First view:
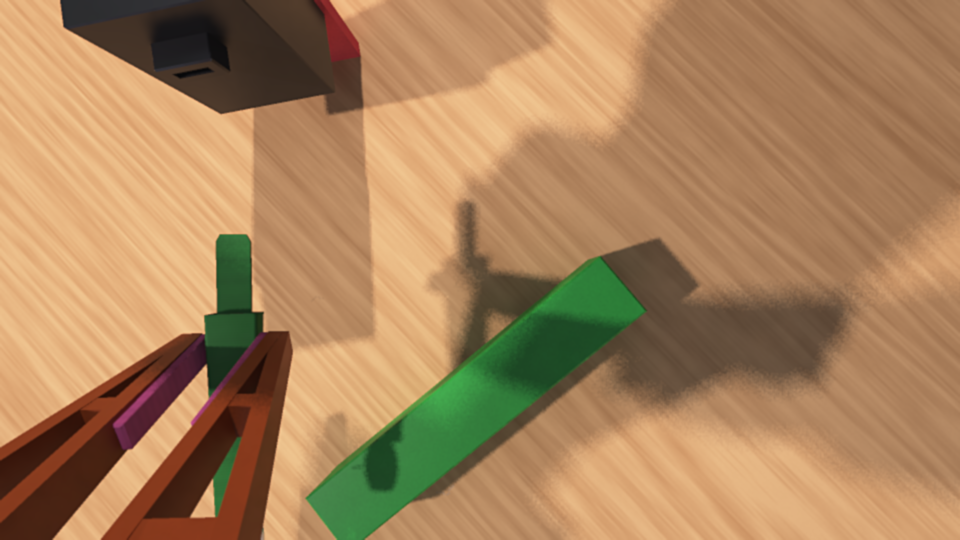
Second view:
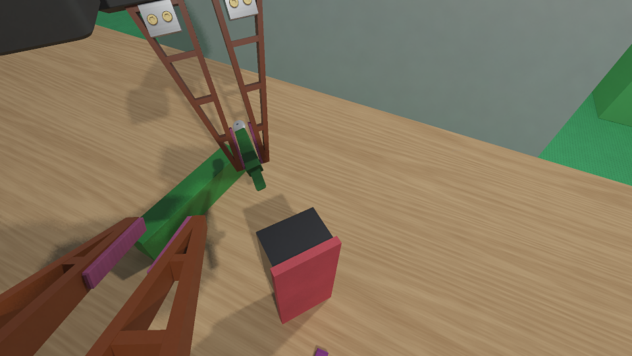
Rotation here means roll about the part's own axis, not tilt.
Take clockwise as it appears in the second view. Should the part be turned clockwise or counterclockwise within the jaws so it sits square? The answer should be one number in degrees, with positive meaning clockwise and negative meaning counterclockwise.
12

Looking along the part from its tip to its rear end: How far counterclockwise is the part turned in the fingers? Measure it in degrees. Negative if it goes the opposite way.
12
